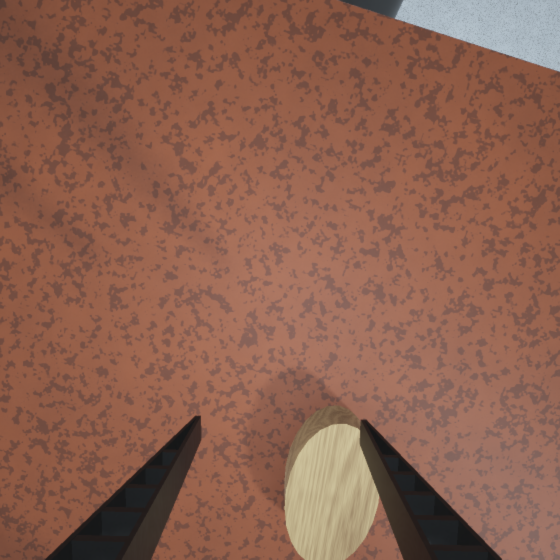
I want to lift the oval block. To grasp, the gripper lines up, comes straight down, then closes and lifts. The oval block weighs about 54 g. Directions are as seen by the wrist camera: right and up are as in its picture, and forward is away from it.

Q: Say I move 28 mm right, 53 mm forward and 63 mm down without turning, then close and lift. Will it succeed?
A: Yes.
